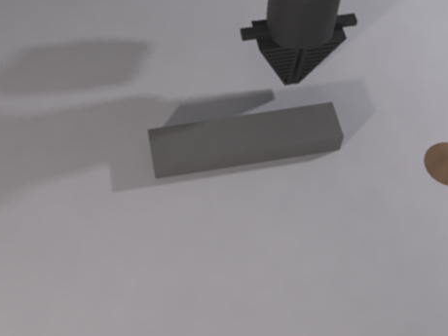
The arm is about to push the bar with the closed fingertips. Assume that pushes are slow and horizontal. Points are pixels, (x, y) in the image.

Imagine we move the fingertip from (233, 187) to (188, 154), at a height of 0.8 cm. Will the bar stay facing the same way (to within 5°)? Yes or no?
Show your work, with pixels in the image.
In the image, it goes mostly left.
The center of mass is at (245, 139).
The push's line passes below the center of mass.
Pushing left, below the center of mass, turns it clockwise.
Answer: No
